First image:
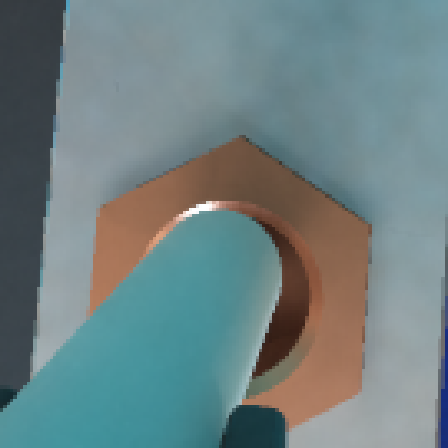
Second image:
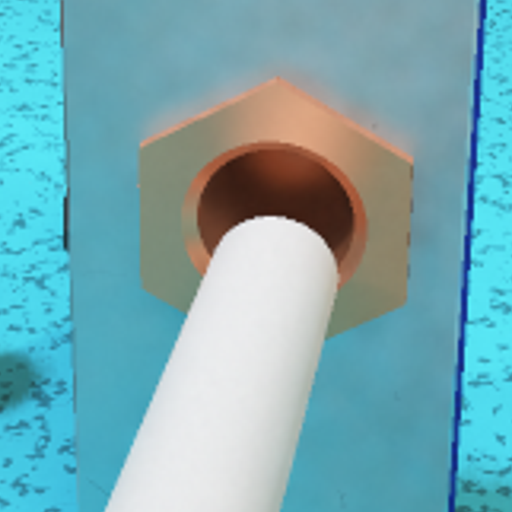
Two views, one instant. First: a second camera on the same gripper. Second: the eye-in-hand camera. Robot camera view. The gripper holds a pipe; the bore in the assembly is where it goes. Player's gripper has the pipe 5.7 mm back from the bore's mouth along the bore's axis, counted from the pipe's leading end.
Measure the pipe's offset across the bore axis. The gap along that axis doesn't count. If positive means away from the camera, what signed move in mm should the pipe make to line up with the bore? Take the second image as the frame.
-3.4 mm
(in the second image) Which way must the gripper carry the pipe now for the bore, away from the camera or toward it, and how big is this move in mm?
Toward the camera, 3.4 mm.
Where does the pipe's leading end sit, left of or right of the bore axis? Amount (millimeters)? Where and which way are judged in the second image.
Right, 1.6 mm
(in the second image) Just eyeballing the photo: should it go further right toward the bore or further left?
It should go further left.
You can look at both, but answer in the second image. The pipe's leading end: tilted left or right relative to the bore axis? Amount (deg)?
Right, 2°
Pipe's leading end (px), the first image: (216, 276)
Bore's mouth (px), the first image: (227, 299)
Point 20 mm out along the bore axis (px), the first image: (204, 329)
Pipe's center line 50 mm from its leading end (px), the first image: (163, 364)
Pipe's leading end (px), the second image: (274, 274)
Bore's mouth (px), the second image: (273, 227)
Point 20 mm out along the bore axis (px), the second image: (253, 305)
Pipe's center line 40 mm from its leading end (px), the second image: (211, 460)
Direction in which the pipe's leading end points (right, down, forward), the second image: [0.10, -0.33, 0.94]
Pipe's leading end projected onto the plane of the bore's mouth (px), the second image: (280, 253)
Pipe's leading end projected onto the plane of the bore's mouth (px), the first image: (222, 269)
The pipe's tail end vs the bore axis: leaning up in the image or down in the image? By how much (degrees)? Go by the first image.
0°
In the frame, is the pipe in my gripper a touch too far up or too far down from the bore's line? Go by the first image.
up
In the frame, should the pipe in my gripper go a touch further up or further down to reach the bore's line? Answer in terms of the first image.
down
